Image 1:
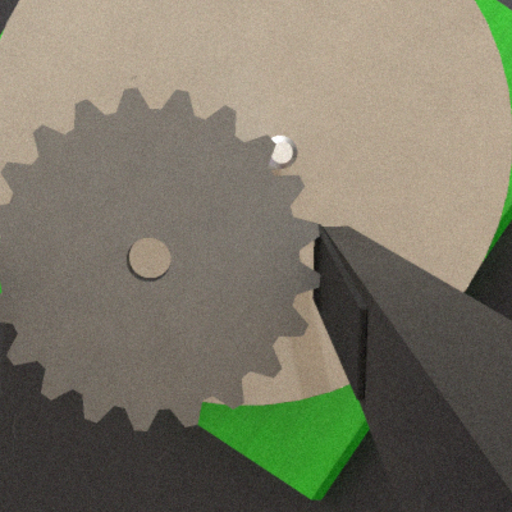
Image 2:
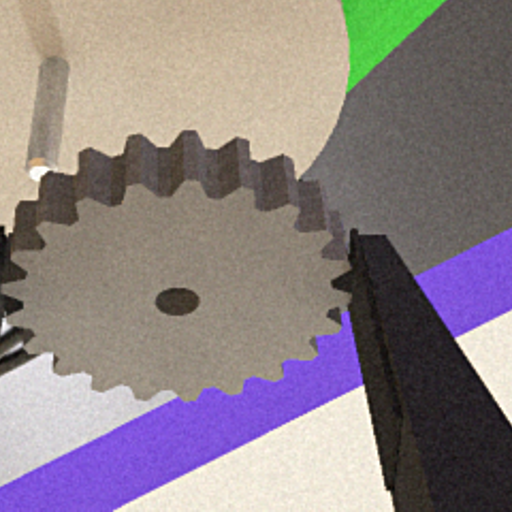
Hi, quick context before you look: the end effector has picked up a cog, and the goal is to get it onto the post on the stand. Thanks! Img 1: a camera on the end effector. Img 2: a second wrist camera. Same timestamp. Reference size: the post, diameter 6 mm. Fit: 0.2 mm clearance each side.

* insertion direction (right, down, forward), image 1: [-0.01, -0.04, 1.00]
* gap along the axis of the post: 31.5 mm
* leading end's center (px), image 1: (150, 256)
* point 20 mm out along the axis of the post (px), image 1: (296, 148)
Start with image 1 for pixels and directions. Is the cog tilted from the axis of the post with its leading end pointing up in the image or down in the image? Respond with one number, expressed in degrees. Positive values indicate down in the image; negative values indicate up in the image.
0.8
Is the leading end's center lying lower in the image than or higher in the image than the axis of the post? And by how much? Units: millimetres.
16.8 mm lower
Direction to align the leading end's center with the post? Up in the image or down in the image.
up
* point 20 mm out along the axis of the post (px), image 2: (29, 261)
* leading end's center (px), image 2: (175, 251)
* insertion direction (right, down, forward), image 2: [0.01, -0.62, 0.79]
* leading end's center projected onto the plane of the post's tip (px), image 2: (176, 106)
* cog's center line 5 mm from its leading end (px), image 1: (149, 258)
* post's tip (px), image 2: (40, 173)
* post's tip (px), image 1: (281, 152)
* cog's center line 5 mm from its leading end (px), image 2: (176, 278)
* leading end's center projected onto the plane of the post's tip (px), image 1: (149, 245)
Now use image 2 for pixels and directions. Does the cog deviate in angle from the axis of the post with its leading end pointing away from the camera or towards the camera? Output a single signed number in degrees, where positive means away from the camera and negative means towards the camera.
-0.7
